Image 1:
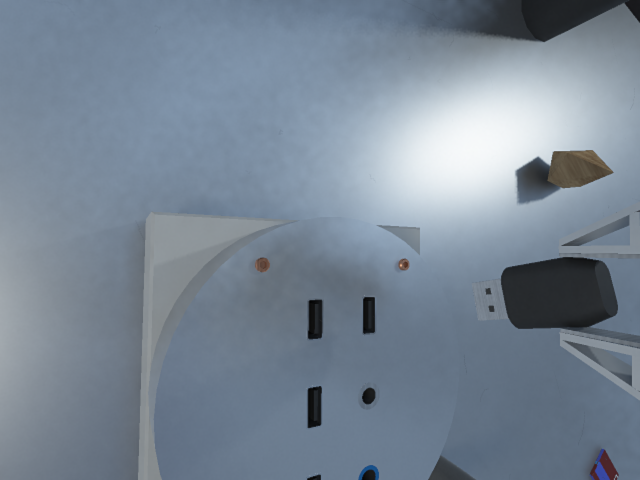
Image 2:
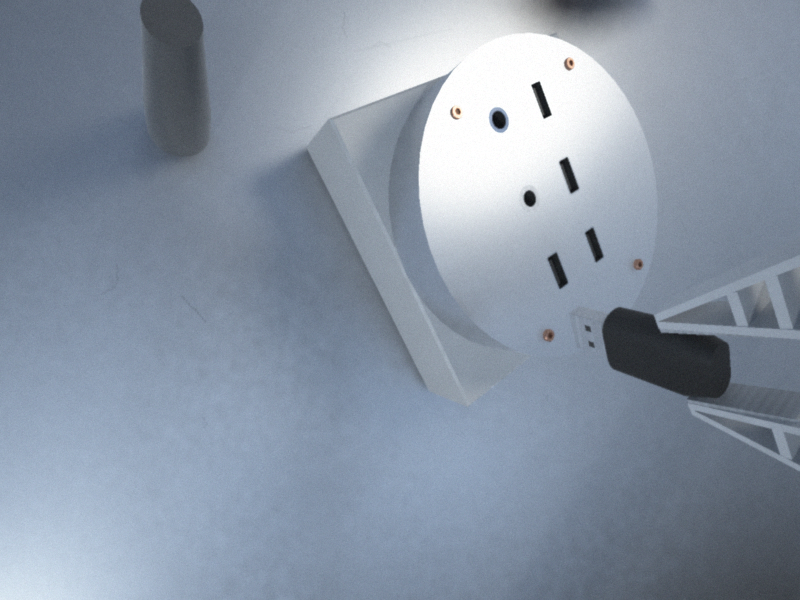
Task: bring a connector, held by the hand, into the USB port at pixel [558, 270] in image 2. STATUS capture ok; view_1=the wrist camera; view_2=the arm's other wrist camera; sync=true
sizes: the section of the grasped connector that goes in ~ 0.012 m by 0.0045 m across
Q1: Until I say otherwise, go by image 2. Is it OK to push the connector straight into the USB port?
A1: No. Tilt the connector's back end 11° up in the image and 3° towards the camera, pivoting on its leading end. Move the connector 18 mm up in the image and 19 mm away from the camera. Then slide it straight in.
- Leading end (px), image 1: [478, 301]
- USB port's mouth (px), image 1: [369, 315]
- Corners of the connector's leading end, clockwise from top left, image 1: [470, 282], [479, 282], [486, 319], [477, 320]
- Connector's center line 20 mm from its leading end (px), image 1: [540, 294]
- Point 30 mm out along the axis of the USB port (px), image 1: [431, 330]
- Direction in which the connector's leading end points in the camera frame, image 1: [-0.50, 0.22, 0.84]
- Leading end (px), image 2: [577, 326]
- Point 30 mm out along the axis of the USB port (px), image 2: [637, 265]
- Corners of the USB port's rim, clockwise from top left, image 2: [547, 258], [556, 251], [568, 283], [559, 289]
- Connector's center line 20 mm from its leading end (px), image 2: [646, 347]
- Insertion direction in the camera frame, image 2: [-0.44, -0.01, 0.90]
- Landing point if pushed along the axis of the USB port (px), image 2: [516, 321]
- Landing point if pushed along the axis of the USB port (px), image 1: [423, 294]
